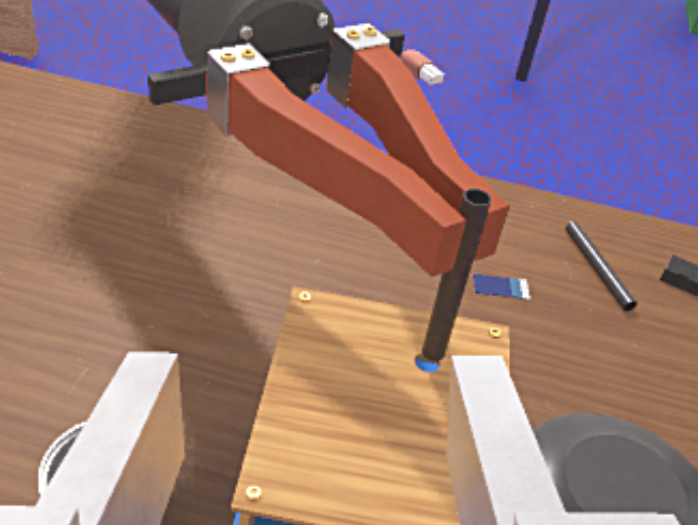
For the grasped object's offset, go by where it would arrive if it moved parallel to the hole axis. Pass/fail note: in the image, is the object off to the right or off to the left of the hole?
Off to the right

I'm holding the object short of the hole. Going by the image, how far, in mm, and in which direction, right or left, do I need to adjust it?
1.2 mm, left

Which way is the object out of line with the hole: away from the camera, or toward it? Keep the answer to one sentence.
It is out of line away from the camera.

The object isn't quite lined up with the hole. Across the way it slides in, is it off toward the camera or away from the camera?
away

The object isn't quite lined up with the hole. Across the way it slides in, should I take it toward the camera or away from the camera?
toward
